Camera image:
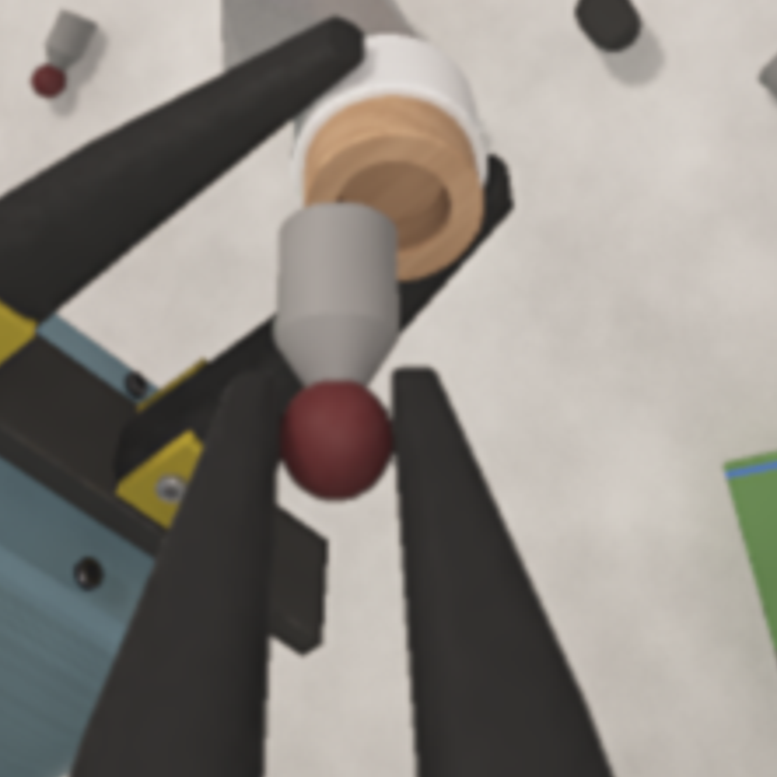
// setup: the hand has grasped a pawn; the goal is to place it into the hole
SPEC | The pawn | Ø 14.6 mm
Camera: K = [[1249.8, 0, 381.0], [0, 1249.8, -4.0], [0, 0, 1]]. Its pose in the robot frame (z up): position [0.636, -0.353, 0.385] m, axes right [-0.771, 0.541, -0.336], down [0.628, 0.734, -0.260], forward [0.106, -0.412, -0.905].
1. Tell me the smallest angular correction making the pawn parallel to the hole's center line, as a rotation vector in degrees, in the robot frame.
[20, -14, 10]

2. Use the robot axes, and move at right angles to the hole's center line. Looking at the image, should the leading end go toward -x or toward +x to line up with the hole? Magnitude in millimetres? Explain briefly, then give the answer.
Move to the right ≈ 7.1 mm, along [-0.80, 0.49, -0.34]
Move away from the viewer ≈ 0.8 mm, along [0.58, 0.51, -0.63]
x: 7.1 × -0.8 + 0.8 × 0.58 = -5.2 mm
Answer: -x, 5.2 mm

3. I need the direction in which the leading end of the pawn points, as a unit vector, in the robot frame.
[-0.41, -0.84, -0.35]

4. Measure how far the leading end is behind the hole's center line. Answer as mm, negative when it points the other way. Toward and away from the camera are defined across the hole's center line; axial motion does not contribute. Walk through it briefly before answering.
Leading end at (337, 229), hole at (393, 209)
Gap along the axis ≈ 4.6 mm
Pushed straight in, it lands at (337, 207)
Its miss has a component of 5.0 px toward the viewer
Scale that way ≈ 6.51 px/mm
Offset = 5.0 / 6.51 = 0.8 mm
Answer: -0.8

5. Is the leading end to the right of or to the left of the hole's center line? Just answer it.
Left

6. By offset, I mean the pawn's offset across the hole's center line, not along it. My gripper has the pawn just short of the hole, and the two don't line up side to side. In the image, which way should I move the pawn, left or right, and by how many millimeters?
Right, 7.1 mm

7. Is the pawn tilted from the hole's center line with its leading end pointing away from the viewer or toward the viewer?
Toward

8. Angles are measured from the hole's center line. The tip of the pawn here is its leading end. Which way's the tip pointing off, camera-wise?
Toward the camera.

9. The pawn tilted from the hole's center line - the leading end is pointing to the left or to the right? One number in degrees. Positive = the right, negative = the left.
2
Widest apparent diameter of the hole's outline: 116 px
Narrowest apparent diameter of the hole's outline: 96 px
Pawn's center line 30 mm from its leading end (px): (336, 475)
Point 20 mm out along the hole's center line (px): (402, 311)
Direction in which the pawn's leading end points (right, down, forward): [-0.02, -0.78, 0.62]
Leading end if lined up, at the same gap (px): (395, 231)
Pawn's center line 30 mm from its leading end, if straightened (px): (340, 401)
